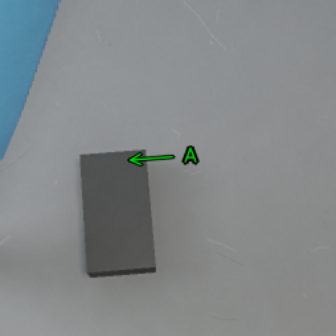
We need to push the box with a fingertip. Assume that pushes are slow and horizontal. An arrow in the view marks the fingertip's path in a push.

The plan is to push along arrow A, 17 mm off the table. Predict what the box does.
It slides, and turns counterclockwise by about 15° (seen from above).
